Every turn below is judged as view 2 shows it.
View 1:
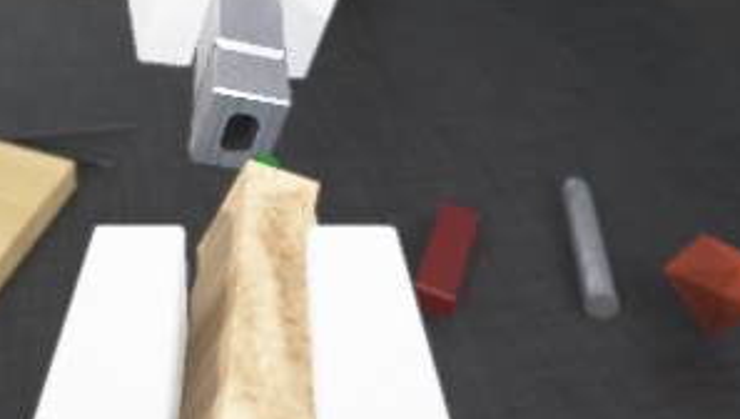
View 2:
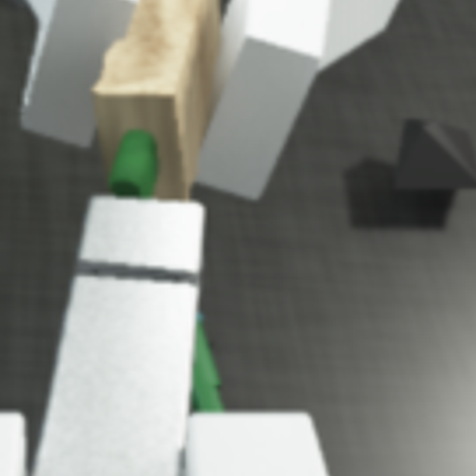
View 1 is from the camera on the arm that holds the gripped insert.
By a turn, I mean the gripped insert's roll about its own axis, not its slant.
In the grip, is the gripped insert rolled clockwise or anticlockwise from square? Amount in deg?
22° anticlockwise
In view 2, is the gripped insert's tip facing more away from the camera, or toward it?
Toward
